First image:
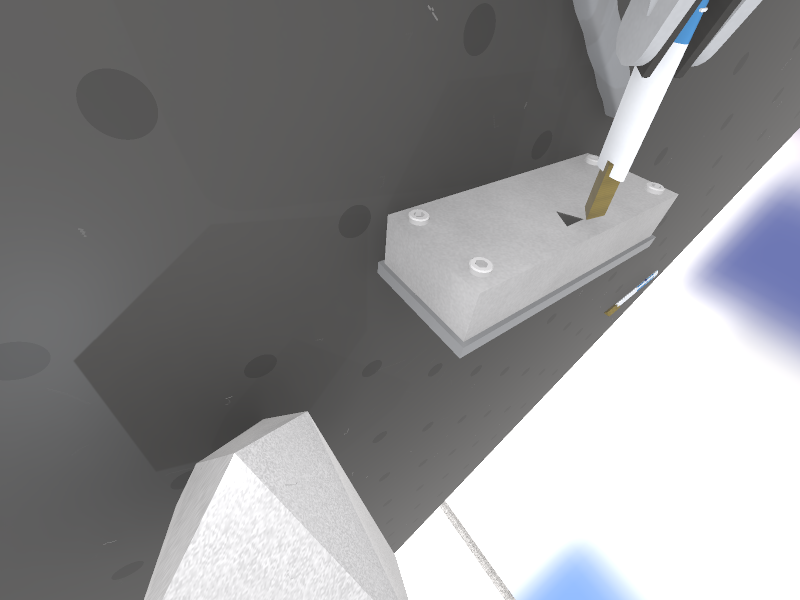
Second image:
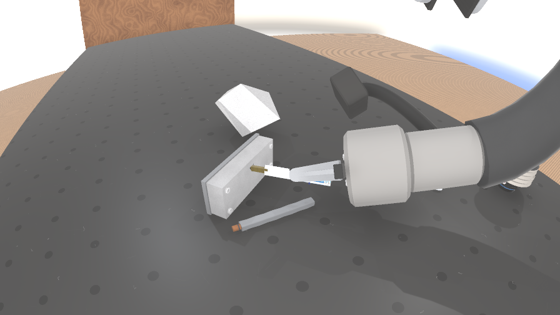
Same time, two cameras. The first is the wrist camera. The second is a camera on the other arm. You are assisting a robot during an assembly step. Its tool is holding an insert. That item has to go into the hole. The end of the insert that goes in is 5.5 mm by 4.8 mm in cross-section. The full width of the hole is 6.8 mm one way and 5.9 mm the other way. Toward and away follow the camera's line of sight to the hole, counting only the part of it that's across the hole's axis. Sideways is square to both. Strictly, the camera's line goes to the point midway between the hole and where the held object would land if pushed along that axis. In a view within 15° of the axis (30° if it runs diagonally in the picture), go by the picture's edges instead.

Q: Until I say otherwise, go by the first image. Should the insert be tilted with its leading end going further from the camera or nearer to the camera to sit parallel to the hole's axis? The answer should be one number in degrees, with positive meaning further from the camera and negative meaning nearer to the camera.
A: -9
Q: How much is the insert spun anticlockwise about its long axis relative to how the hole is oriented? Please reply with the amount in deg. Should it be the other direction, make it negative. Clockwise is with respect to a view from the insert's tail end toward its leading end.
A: -19
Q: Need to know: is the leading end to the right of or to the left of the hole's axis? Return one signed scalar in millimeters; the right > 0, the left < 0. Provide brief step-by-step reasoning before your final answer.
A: Leading end at [591, 214], hole at [568, 218]
Gap along the axis ≈ 2.0 mm
Pushed straight in, it lands at [588, 221]
Its miss has a component of 18.5 px to the right
Scale that way ≈ 3.98 px/mm
Offset = 18.5 / 3.98 = 4.6 mm
So: 4.6
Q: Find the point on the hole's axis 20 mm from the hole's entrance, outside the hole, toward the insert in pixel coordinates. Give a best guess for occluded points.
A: [604, 143]
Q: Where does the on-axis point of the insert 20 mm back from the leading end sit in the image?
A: [623, 140]
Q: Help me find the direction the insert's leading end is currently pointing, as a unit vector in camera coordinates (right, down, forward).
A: [0.05, 0.63, 0.77]
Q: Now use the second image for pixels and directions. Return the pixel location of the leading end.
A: [251, 167]
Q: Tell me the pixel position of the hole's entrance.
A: [251, 167]
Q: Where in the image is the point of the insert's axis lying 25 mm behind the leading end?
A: [278, 172]
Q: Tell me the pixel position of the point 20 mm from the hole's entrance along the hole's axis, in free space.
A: [271, 173]
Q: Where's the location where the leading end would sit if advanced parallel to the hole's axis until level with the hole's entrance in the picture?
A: [249, 166]
